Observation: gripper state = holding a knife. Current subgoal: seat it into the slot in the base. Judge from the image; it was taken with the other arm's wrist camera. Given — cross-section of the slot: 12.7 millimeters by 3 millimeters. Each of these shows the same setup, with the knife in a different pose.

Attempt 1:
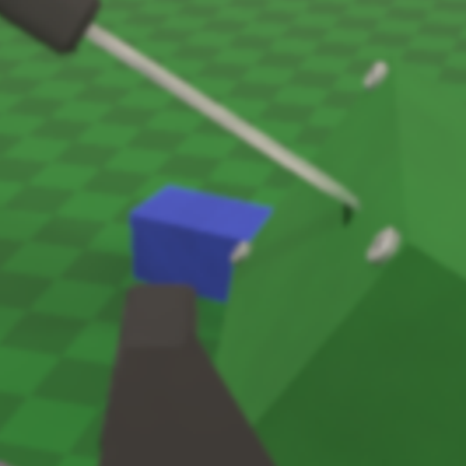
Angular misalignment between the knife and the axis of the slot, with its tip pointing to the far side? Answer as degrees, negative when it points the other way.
0
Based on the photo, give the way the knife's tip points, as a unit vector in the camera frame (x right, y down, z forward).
[0.83, 0.50, 0.24]

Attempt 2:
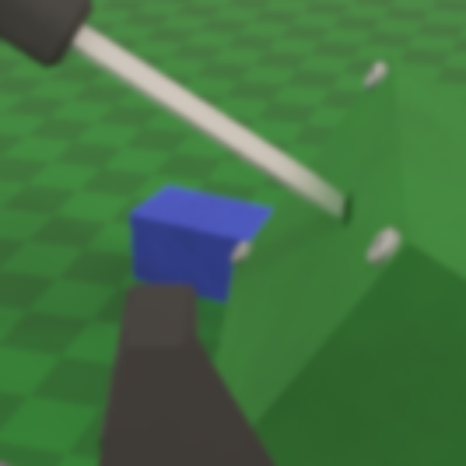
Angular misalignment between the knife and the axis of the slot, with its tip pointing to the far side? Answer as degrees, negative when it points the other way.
0
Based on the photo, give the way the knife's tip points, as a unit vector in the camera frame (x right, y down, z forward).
[0.83, 0.50, 0.24]

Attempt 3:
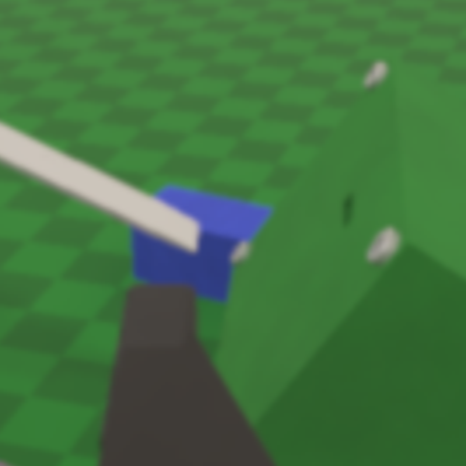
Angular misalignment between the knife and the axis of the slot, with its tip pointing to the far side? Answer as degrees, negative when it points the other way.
4
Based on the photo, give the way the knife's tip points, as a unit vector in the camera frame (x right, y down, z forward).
[0.86, 0.40, 0.30]

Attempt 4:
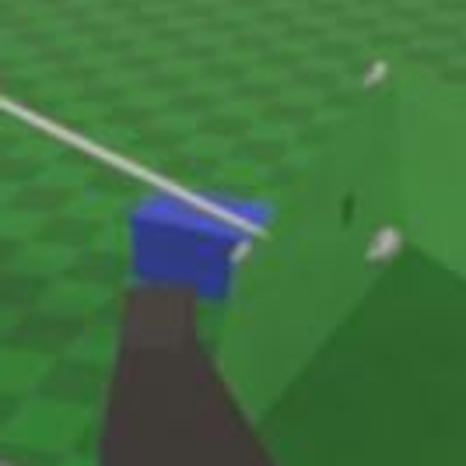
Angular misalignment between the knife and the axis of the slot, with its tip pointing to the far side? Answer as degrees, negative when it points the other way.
-3
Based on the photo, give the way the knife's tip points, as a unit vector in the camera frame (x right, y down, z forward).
[0.89, 0.43, 0.18]

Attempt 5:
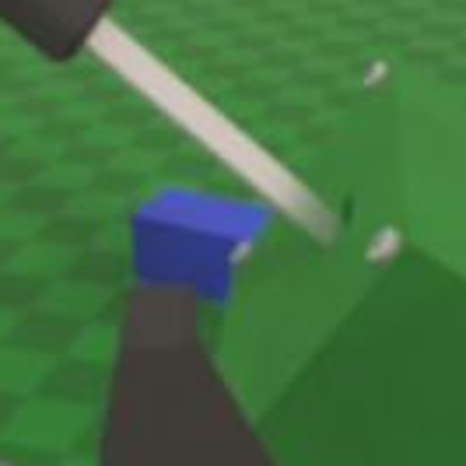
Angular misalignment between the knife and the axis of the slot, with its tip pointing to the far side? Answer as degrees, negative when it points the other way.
3
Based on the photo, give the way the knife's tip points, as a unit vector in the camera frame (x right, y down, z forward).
[0.75, 0.59, 0.30]
